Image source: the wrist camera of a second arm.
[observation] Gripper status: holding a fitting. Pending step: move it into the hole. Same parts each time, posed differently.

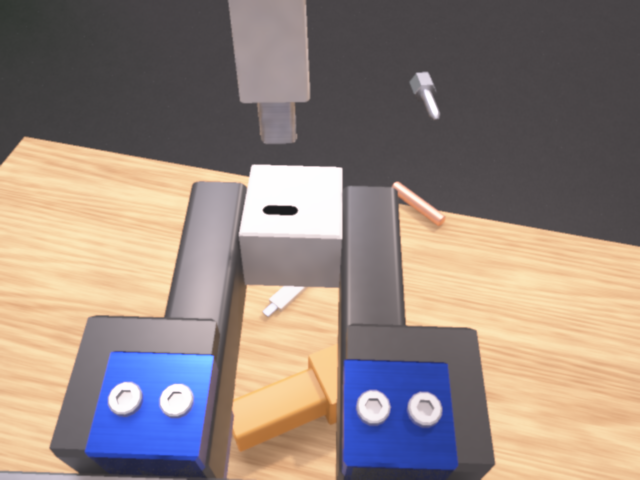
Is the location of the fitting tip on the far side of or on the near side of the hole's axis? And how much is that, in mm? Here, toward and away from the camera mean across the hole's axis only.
far side, 2.0 mm
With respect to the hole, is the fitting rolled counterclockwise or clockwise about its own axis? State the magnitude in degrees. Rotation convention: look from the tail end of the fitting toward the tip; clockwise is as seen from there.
counterclockwise, 1.9°
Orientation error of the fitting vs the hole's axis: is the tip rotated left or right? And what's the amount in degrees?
right, 1.7°

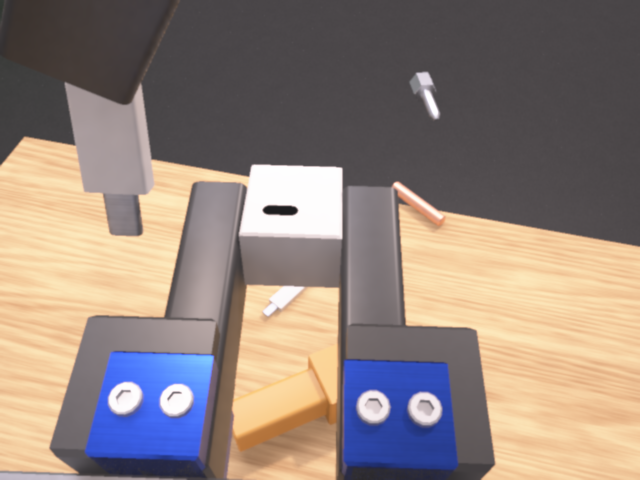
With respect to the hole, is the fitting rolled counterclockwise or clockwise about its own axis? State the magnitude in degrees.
clockwise, 0.7°
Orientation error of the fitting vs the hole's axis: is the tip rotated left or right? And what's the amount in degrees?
left, 5.0°

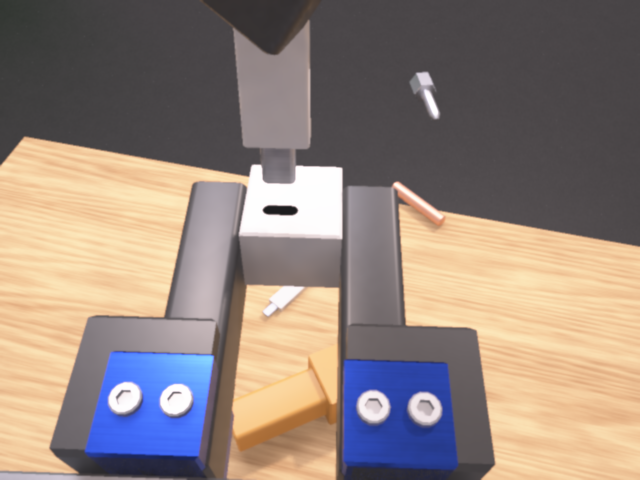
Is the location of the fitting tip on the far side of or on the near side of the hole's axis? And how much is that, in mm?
near side, 0.3 mm
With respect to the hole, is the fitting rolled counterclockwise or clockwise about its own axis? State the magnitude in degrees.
0.0°
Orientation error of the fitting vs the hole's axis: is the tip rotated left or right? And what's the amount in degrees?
0.0°

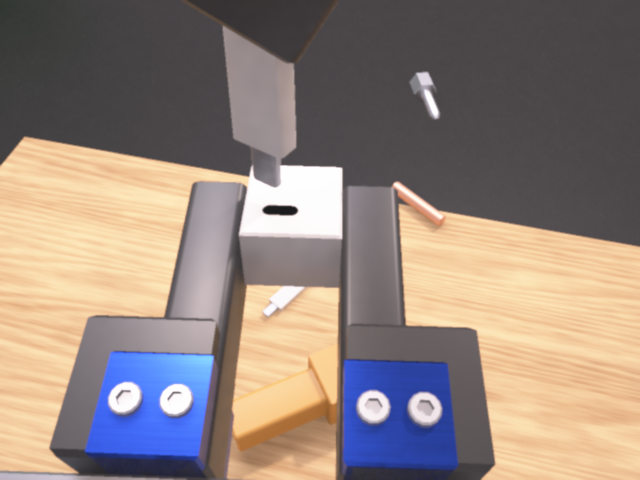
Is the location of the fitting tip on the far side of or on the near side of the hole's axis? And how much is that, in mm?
far side, 4.5 mm
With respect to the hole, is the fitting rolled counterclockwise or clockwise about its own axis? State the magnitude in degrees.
clockwise, 32.0°
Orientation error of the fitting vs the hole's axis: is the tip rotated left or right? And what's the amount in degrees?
0.0°

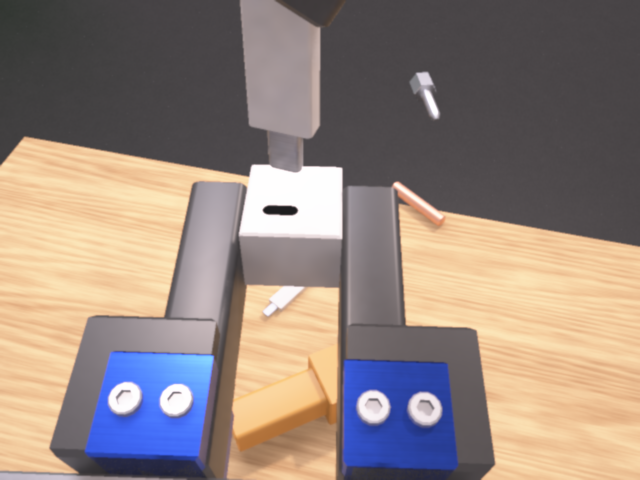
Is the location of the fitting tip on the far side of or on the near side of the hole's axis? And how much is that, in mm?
near side, 0.3 mm
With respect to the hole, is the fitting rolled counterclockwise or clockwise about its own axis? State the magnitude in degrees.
clockwise, 17.4°
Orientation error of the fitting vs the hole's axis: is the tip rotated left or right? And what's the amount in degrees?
0.0°

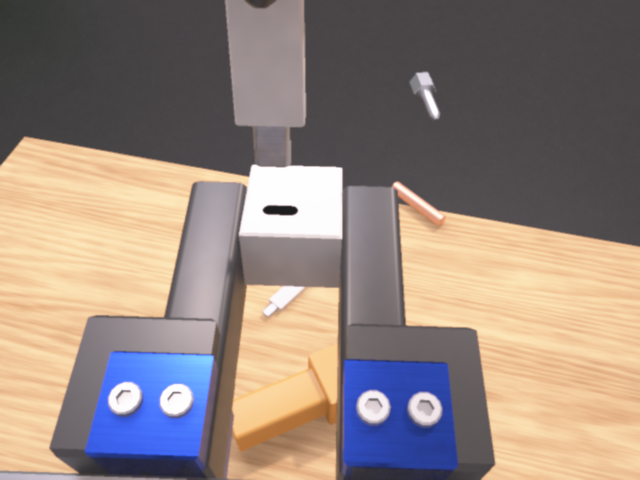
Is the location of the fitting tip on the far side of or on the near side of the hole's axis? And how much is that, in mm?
near side, 1.7 mm
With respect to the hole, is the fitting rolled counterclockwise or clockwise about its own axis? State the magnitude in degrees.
counterclockwise, 0.3°
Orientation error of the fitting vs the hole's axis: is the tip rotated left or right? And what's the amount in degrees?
left, 0.4°
